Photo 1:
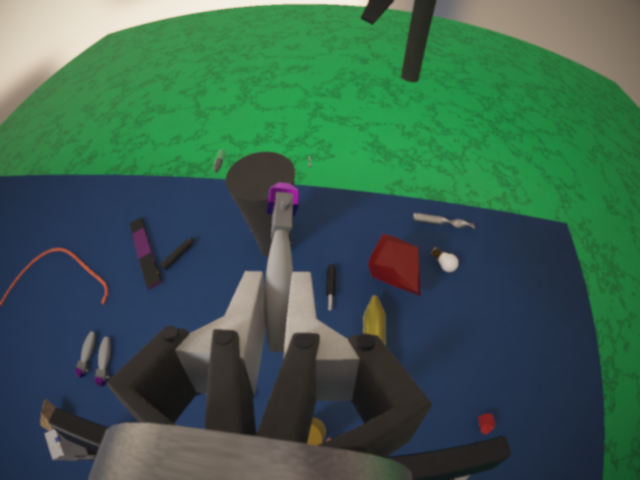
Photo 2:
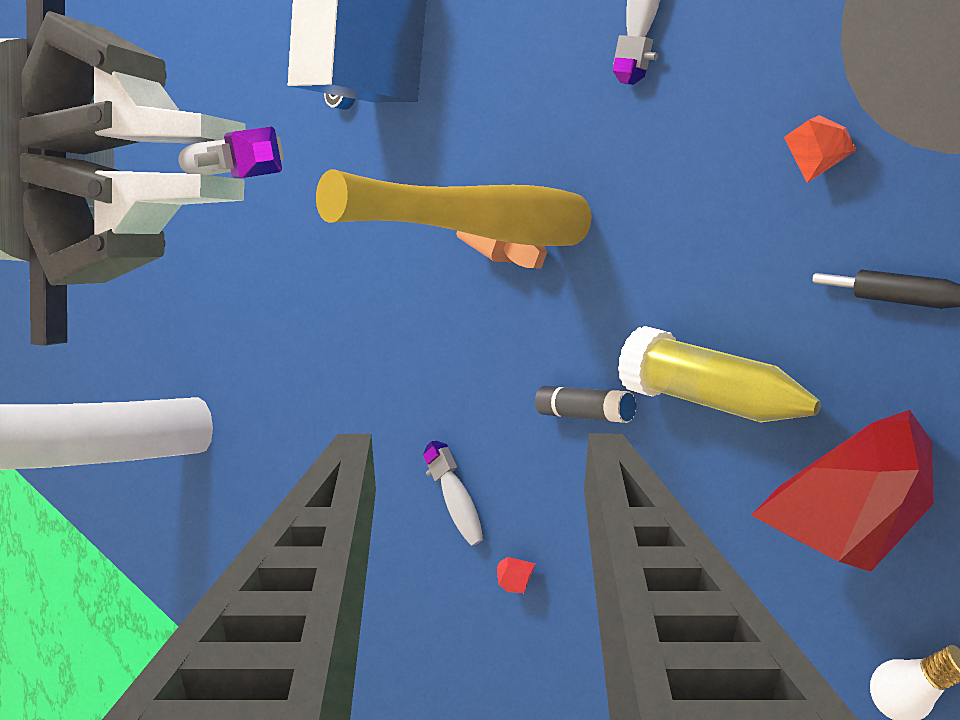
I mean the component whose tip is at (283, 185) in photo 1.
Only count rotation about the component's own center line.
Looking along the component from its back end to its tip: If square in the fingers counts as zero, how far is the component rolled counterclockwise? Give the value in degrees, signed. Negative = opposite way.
-13
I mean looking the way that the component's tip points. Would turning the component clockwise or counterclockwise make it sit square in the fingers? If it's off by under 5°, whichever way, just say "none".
Counterclockwise
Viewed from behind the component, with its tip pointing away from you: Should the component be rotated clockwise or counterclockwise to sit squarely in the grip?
Counterclockwise
